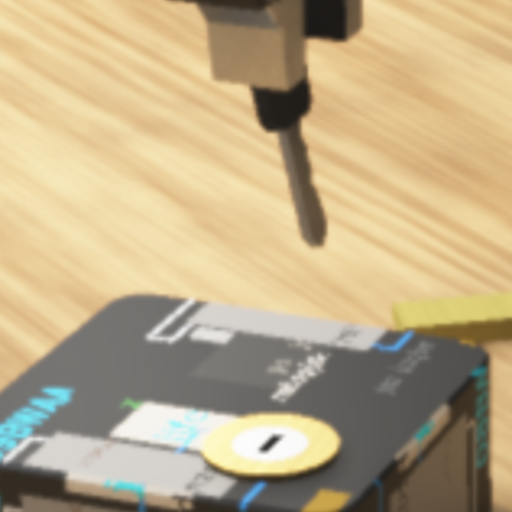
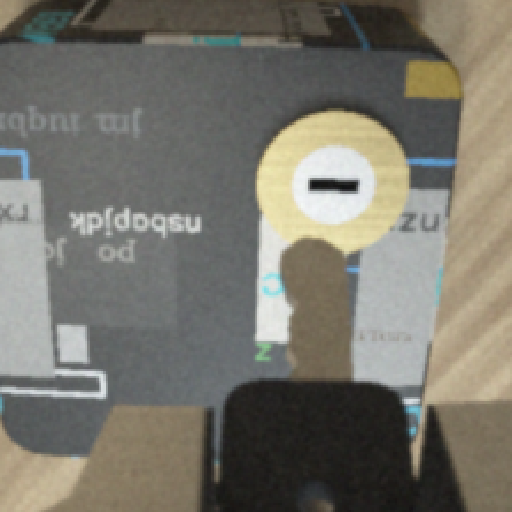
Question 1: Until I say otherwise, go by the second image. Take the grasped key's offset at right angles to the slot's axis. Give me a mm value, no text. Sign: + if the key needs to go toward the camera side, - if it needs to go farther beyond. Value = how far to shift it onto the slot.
-9.8
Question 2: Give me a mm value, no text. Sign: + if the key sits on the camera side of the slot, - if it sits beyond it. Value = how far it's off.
9.8
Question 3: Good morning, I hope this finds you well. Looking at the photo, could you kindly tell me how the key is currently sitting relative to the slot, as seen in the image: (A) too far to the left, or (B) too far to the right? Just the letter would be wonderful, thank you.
A
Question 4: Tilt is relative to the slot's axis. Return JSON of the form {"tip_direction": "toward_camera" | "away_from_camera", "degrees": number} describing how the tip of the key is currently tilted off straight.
{"tip_direction": "toward_camera", "degrees": 12}
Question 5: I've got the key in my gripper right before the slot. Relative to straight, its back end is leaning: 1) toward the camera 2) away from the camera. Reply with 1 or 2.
2
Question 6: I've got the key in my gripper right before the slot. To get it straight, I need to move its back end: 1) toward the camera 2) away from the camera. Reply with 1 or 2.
1
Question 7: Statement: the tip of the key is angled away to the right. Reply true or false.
true
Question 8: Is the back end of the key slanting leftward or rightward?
It slants leftward.
